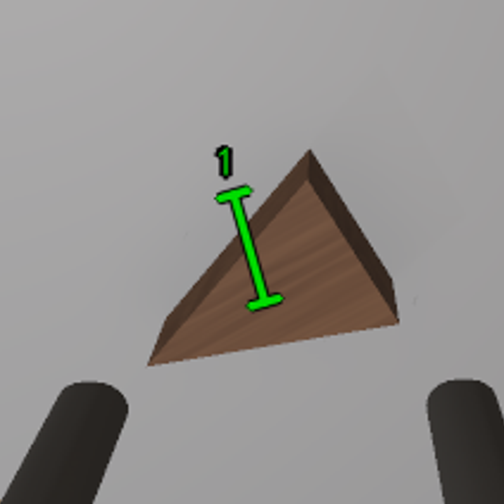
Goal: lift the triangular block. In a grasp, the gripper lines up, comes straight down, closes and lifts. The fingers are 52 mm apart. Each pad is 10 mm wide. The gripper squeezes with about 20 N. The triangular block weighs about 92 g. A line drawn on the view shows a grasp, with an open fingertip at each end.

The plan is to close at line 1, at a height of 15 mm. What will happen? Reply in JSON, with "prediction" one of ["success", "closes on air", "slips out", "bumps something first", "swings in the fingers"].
{"prediction": "bumps something first"}
